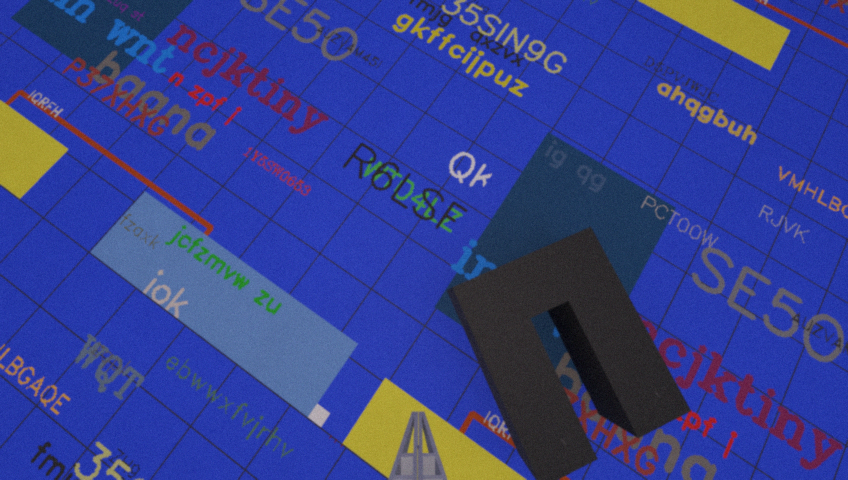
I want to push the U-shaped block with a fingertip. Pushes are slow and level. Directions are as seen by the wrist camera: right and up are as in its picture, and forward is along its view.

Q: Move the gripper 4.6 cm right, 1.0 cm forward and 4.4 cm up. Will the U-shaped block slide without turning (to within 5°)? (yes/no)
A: no

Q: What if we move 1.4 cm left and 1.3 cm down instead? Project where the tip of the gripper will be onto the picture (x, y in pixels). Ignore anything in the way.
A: (387, 443)

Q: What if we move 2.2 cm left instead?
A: (370, 414)

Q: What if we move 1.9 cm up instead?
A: (418, 373)

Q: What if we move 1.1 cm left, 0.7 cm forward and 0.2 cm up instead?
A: (396, 403)

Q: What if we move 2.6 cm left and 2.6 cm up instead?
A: (360, 358)
